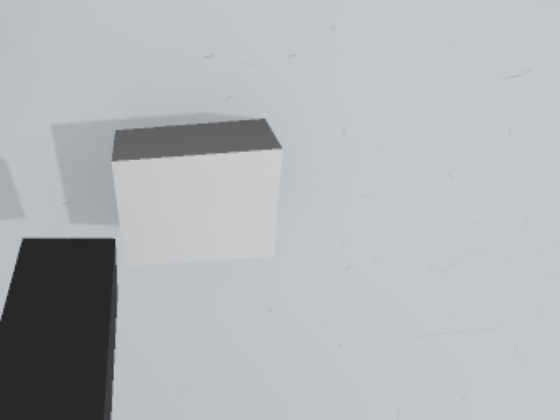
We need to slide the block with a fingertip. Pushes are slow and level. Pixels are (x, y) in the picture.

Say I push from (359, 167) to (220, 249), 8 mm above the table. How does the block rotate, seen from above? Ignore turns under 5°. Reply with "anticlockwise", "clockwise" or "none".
clockwise
